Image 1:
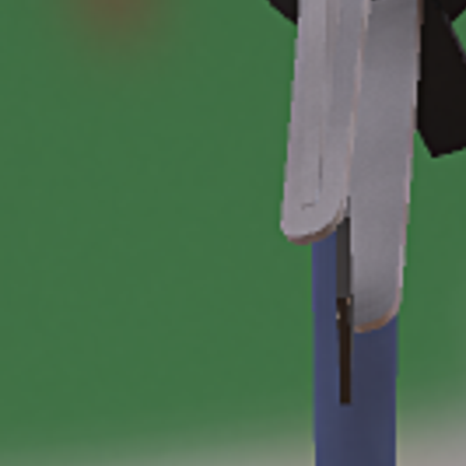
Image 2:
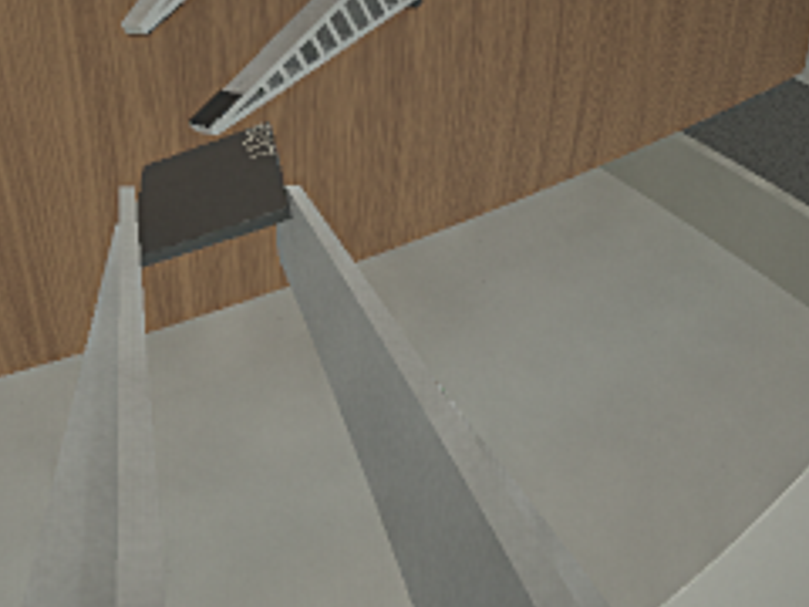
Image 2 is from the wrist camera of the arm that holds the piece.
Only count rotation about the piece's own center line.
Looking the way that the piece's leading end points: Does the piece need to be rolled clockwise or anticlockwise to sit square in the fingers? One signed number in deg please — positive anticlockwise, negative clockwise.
-24

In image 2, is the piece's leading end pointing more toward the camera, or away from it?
away
